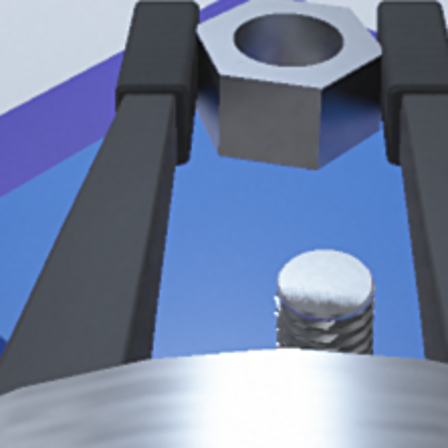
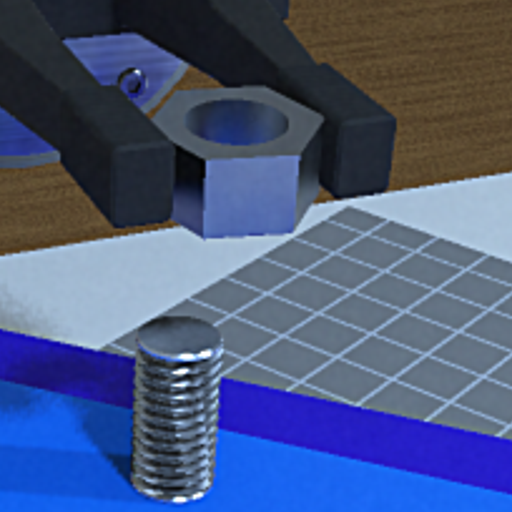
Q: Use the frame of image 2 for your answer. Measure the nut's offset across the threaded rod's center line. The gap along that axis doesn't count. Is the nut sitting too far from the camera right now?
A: No
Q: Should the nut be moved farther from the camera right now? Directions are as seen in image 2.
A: Yes
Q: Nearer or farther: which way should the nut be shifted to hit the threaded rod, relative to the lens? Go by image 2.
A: Farther
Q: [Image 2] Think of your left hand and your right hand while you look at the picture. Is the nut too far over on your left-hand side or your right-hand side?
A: It's too far over on the right-hand side.
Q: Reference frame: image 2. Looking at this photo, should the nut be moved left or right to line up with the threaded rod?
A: It should be moved left.
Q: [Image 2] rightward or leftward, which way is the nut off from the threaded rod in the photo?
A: rightward
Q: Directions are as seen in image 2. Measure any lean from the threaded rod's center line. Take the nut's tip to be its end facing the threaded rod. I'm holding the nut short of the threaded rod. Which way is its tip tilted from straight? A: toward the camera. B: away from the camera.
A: B
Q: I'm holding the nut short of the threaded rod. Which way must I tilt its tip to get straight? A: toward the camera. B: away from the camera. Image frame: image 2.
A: A
